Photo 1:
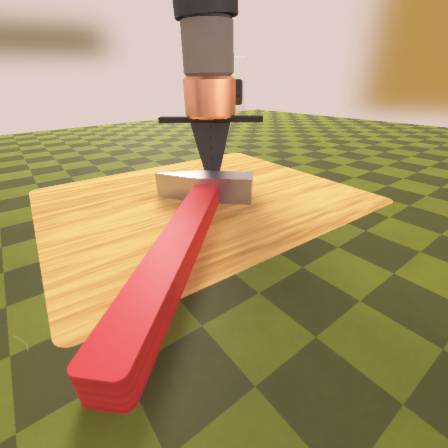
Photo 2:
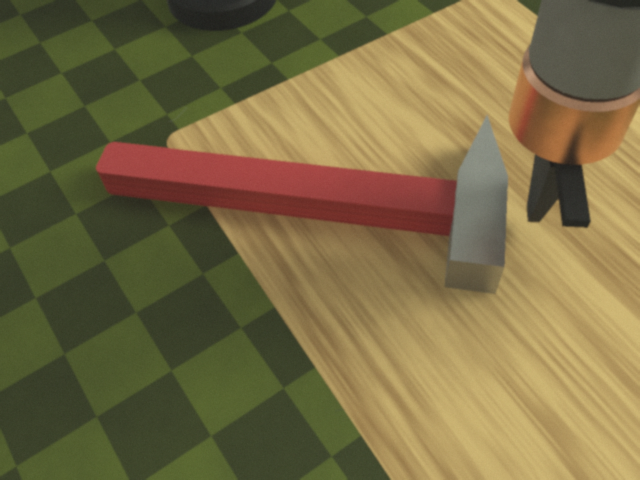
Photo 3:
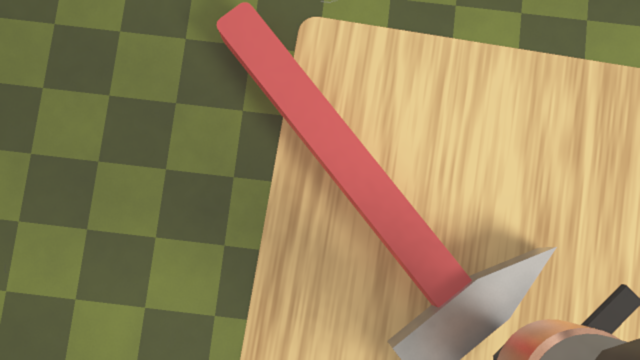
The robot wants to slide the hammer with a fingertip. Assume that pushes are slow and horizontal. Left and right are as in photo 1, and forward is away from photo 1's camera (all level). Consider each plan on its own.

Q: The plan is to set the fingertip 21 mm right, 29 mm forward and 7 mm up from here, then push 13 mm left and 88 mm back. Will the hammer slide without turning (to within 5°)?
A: No.

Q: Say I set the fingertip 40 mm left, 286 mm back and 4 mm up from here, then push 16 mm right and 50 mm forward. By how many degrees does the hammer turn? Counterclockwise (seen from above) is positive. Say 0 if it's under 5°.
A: 0

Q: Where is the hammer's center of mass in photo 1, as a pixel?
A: [209, 191]

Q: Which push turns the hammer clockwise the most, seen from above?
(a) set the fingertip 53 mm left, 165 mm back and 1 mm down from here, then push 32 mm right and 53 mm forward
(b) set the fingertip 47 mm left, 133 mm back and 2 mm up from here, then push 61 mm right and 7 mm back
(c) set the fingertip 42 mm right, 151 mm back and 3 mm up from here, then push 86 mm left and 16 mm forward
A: (c)

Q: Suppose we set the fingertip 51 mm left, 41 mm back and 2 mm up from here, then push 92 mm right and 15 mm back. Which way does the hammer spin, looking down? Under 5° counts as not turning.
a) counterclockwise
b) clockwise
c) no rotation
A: a

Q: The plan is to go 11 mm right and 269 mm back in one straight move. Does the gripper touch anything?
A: Yes.

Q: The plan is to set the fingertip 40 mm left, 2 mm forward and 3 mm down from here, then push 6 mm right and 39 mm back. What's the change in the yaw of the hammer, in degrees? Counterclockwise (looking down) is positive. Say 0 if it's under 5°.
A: 19

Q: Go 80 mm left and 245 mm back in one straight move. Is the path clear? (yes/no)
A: no

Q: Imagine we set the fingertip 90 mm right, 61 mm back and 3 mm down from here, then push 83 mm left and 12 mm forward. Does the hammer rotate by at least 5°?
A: No
